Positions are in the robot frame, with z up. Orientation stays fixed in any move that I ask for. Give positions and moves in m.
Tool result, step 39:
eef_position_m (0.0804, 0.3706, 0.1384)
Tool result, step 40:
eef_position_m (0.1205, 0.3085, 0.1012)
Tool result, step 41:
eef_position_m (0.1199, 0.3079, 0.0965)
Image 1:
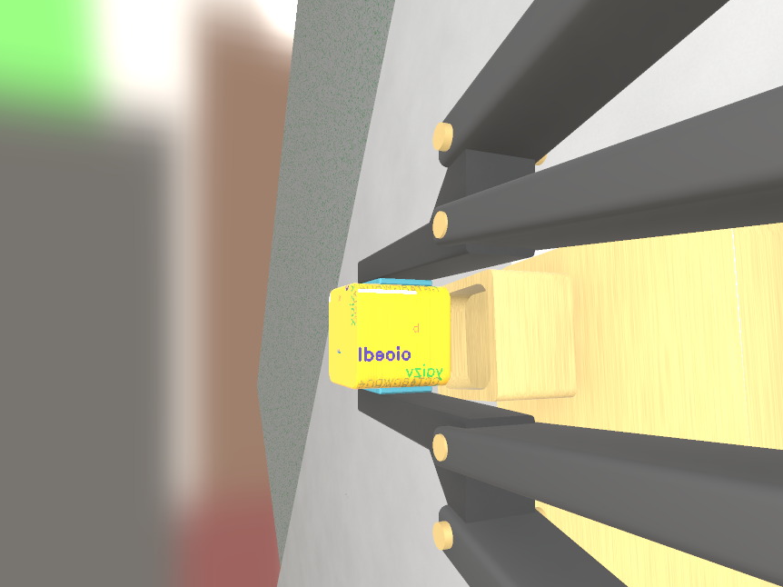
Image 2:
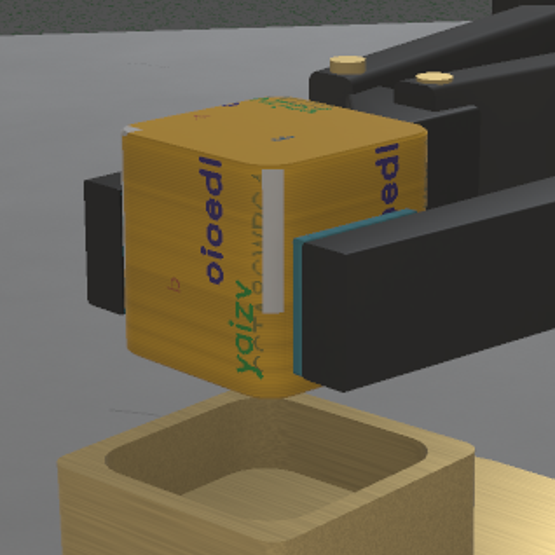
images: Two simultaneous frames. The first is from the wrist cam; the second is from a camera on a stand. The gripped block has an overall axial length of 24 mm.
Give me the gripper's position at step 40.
(0.1205, 0.3085, 0.1012)
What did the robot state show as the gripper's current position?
(0.1199, 0.3079, 0.0965)
